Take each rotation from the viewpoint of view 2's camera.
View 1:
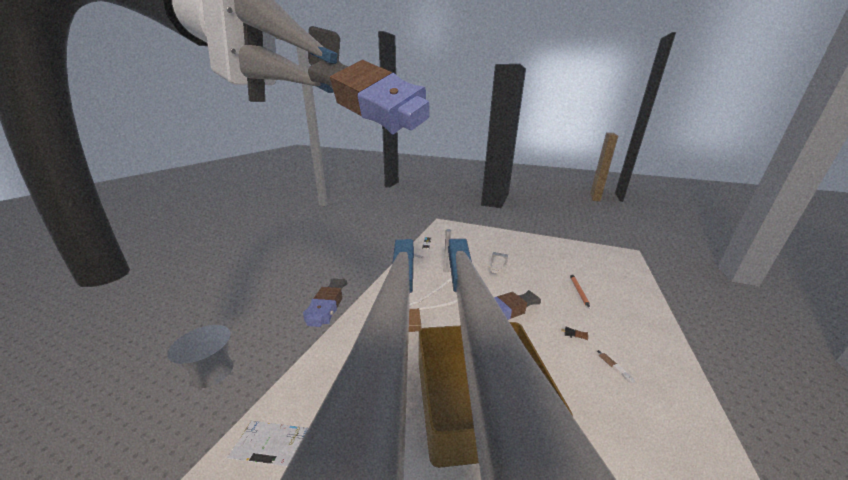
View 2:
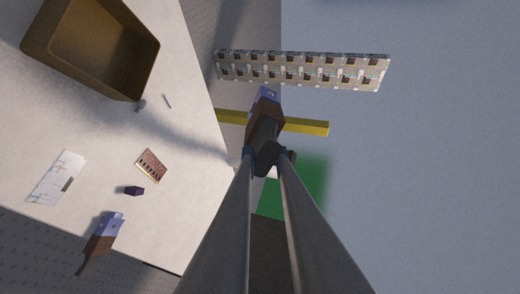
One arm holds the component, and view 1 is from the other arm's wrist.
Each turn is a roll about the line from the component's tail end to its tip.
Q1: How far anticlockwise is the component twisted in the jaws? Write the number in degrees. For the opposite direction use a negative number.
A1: -24
